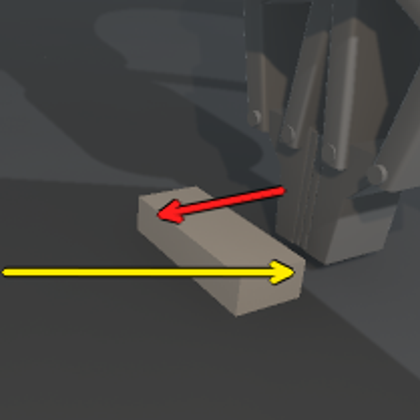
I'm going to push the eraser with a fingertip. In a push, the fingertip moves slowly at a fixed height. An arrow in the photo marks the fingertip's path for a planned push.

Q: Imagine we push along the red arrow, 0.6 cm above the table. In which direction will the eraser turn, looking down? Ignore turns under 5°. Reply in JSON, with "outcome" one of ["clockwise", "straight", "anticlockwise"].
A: {"outcome": "anticlockwise"}
